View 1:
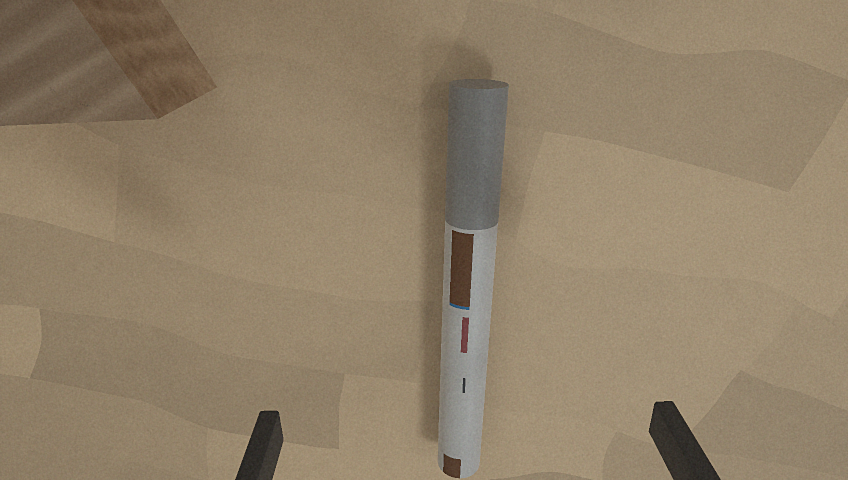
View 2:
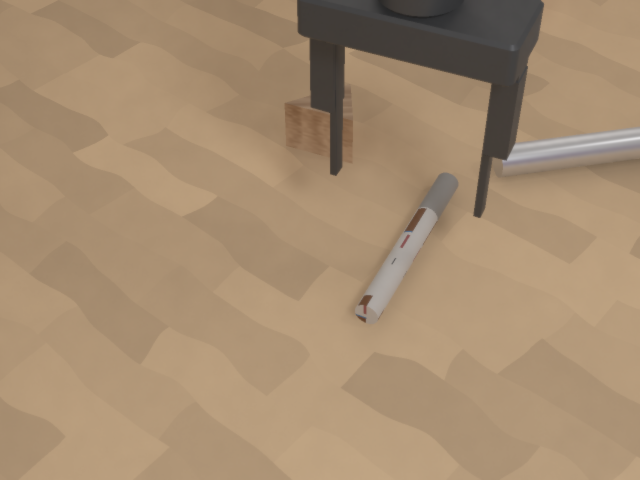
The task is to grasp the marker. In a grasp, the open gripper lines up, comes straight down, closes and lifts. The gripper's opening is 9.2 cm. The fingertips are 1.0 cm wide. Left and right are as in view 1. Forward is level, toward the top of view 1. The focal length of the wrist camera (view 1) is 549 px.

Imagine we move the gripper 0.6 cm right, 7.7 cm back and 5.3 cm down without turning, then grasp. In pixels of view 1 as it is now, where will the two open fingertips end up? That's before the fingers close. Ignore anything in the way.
(347, 474) and (579, 468)

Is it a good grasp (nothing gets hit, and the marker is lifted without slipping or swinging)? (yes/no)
no
